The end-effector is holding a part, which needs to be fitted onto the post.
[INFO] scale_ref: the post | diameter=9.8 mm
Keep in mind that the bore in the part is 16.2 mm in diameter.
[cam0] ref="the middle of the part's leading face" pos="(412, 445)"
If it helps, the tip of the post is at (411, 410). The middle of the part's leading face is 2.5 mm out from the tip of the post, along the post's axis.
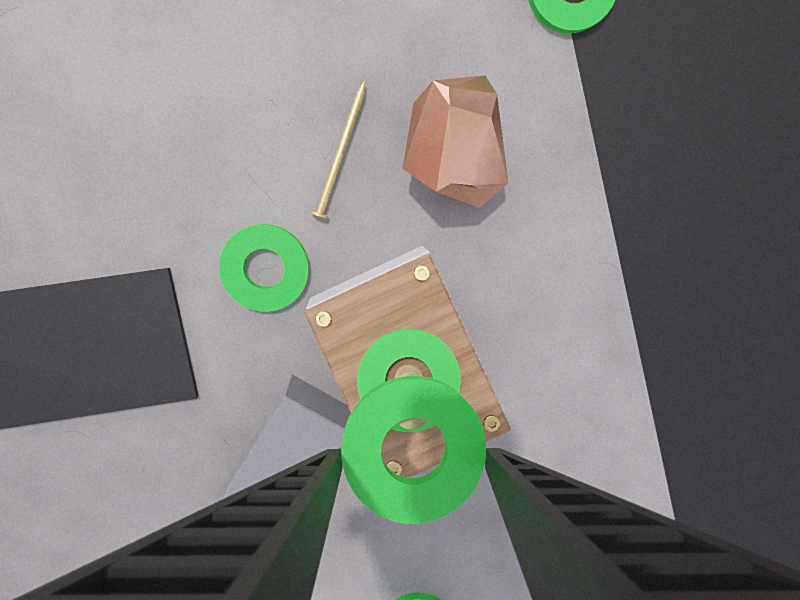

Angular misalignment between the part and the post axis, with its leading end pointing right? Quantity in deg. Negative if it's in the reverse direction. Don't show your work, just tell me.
-4
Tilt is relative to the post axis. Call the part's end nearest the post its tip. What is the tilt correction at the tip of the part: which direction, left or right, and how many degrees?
Right, 4°
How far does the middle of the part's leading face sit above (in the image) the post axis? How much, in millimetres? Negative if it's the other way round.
-8
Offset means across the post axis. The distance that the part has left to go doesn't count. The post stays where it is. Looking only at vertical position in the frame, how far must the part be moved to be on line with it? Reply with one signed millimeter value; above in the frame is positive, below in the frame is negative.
+8 mm
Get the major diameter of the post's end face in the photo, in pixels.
39
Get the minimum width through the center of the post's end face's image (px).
38
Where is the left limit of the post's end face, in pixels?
(392, 410)
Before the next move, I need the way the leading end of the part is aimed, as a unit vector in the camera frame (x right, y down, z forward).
[-0.06, -0.01, 1.00]
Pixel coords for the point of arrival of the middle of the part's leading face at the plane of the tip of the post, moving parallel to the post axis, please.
(412, 442)
